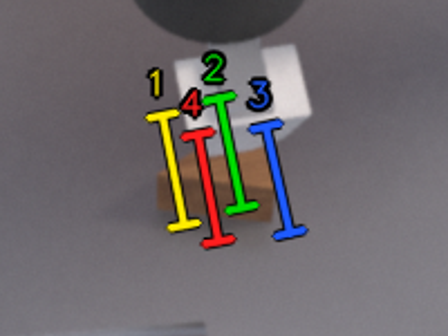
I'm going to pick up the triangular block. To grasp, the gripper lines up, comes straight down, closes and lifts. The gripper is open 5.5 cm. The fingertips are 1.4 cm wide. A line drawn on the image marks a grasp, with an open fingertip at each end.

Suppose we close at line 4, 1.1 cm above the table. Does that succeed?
Yes.
